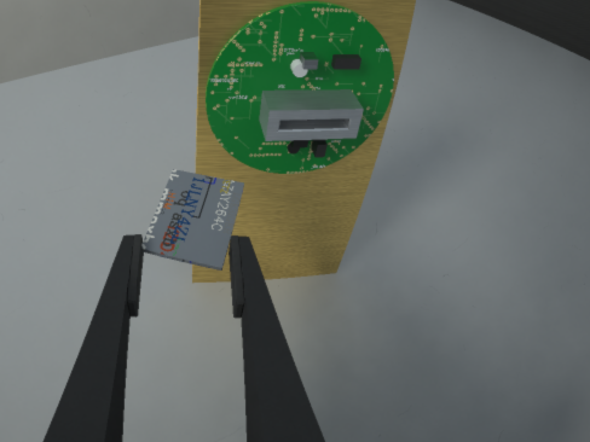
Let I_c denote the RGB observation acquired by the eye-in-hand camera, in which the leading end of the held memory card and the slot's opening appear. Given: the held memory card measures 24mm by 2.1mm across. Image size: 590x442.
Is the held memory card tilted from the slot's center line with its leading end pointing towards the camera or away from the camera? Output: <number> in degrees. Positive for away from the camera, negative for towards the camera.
-4
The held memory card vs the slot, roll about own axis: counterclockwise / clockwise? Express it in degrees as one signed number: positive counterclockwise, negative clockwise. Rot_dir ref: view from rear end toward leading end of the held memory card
1
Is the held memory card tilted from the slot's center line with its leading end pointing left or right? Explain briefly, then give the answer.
Leading end at (208, 177)
30 mm back along its center line: (182, 254)
If it were straight, that would be at (215, 247)
The difference has a component of 35.3 px left
At about 3.5 px/mm, that's 35.3 / 3.5 = 10.1 mm
Its rear end leans asin(10.1 / 30) = 20° that way, so its leading end points right
Answer: right
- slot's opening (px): (315, 125)
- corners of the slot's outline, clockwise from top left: (280, 121), (350, 119), (348, 128), (279, 130)
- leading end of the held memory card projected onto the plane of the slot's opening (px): (206, 153)
